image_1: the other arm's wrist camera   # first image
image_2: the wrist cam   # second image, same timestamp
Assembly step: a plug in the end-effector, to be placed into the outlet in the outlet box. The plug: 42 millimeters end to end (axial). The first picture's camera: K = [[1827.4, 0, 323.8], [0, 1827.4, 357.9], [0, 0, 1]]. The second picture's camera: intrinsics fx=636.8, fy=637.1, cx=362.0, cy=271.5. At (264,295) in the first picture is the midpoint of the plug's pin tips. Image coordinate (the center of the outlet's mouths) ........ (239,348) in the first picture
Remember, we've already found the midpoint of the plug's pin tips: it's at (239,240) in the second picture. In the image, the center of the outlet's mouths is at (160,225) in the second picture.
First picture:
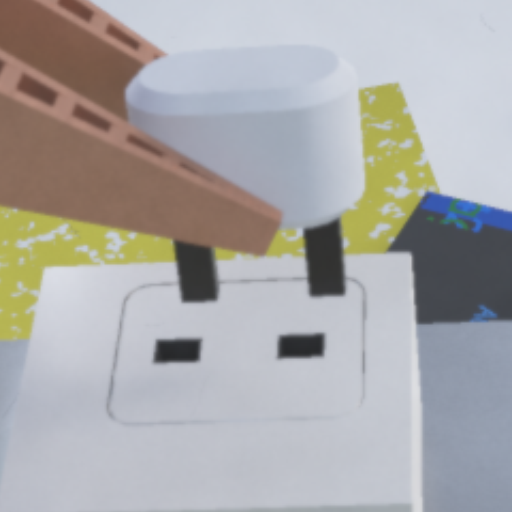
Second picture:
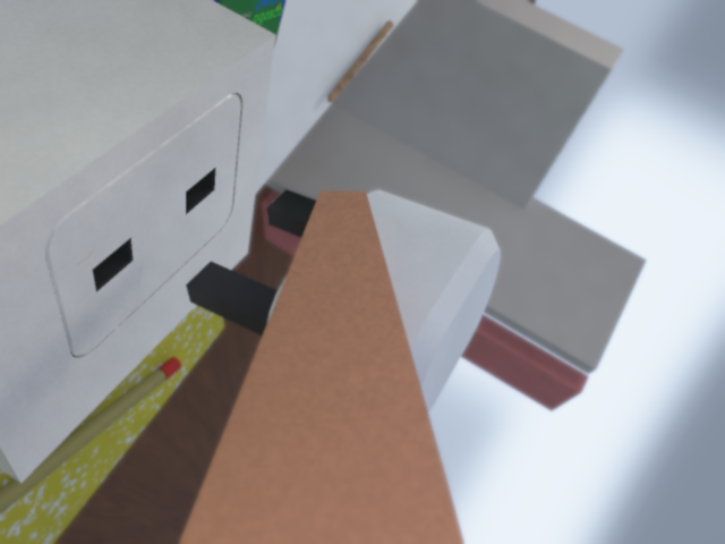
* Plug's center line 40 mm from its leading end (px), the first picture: (240,78)
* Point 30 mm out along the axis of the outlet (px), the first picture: (218,219)
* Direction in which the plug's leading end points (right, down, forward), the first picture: [0.08, 0.85, 0.52]
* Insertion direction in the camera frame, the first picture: [0.08, 0.70, 0.70]
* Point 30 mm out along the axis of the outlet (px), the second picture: (305,315)
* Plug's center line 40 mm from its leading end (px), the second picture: (450,329)
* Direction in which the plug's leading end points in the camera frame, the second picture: [-0.87, -0.36, 0.33]
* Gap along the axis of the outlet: 12 mm
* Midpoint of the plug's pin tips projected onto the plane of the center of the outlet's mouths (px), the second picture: (182,206)
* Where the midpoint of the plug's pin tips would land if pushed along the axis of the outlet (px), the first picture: (271,346)

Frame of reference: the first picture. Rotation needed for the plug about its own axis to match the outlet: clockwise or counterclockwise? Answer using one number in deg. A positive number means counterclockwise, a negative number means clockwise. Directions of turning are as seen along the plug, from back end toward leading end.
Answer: 0

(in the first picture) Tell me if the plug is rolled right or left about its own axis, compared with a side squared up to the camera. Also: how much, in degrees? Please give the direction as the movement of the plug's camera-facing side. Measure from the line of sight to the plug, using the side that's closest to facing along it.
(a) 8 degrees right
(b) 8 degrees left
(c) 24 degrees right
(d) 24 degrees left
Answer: b

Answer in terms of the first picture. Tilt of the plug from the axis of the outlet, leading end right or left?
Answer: Left

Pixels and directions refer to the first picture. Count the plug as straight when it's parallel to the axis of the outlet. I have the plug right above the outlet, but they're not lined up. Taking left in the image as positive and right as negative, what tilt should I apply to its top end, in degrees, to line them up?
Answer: 2°

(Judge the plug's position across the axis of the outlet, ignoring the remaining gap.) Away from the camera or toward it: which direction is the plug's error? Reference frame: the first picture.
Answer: Toward the camera.

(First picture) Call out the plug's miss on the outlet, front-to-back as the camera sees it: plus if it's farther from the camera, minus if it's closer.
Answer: -1 mm

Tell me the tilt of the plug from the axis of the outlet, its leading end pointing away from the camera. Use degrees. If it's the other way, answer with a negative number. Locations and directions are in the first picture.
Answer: -14

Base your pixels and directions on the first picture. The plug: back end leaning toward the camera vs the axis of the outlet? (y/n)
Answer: No

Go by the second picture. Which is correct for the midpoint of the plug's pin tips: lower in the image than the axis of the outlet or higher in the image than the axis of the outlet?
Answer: Higher

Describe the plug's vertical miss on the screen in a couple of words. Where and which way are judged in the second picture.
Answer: Too far up
